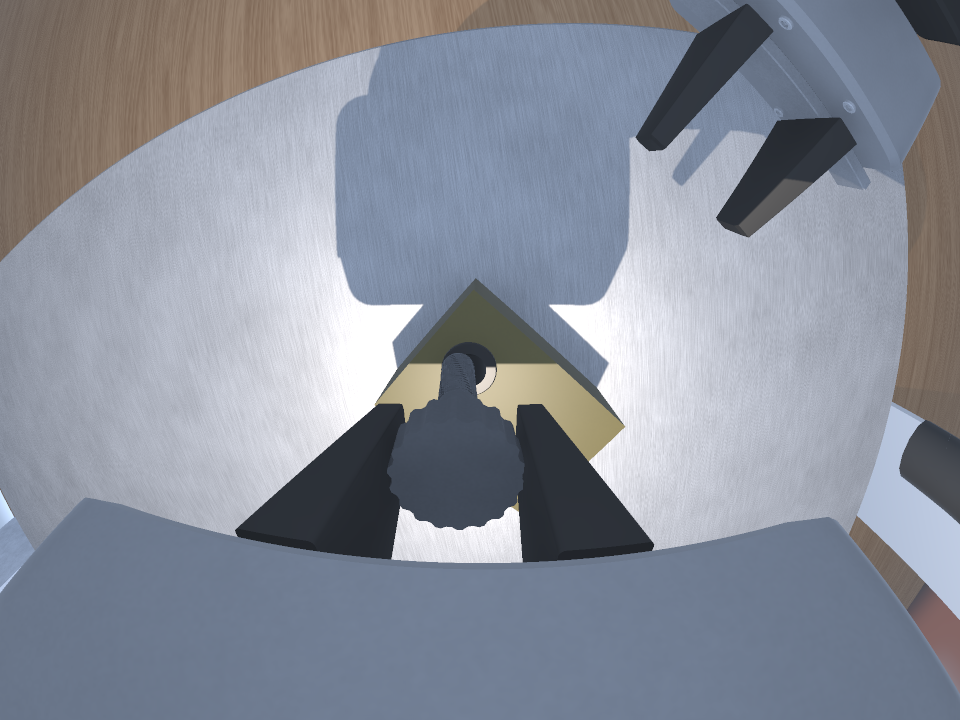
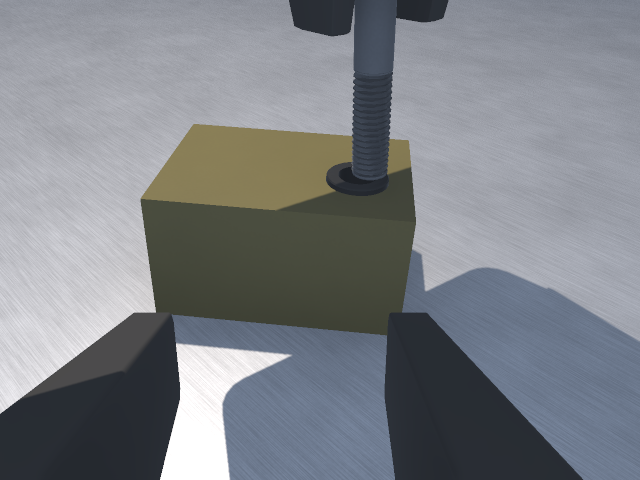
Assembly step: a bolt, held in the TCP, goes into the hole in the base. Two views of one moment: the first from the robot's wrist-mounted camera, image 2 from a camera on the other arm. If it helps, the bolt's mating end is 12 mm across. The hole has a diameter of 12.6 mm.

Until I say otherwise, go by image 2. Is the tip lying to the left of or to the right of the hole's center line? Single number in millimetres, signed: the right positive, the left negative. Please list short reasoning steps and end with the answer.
Tip at (369, 172), hole at (357, 175)
Gap along the axis ≈ 0.5 mm
Pushed straight in, it lands at (369, 173)
Its miss has a component of 11.4 px to the right
Scale that way ≈ 3.09 px/mm
Offset = 11.4 / 3.09 = 3.7 mm
So: 3.7
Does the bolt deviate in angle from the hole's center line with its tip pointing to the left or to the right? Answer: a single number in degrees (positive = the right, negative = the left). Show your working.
Tip at (369, 172)
50 mm back along its center line: (375, 12)
If it were straight, that would be at (385, 11)
The difference has a component of 10.3 px to the left
At about 3.6 px/mm, that's 10.3 / 3.6 = 2.9 mm
Its tail end leans asin(2.9 / 50) = 3° that way, so its tip points to the right
So: 3
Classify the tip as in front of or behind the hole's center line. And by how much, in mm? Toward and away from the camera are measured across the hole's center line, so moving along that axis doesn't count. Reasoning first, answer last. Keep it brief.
Image 2: tip at (369, 172), hole at (357, 175)
Image 1: tip at (458, 367), hole at (468, 370)
Let g be the gap along the axis, d the offset away from image 2's camera, and s the offset to the right in image 2
s ≈ 3.7 mm
In image 2 it looks 1.2 mm out along the axis: 0.89 g + 0.45 d = 1.2
In image 1 it looks -0.6 mm out along the axis: 0.32 g + 0.76 d - 0.56 s = -0.6
Solving: g = 0.5 mm, d = 1.7 mm
So: Behind, 1.7 mm
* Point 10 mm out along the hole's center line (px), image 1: (467, 379)
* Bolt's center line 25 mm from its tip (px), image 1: (457, 395)
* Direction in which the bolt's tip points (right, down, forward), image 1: [-0.05, -0.31, 0.95]
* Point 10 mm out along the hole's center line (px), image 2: (360, 146)
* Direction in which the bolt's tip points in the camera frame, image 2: [0.02, 0.83, 0.55]
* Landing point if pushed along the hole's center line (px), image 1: (458, 367)
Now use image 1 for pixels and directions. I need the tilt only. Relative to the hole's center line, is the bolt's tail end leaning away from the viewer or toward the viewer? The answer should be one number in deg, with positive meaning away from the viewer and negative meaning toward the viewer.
1
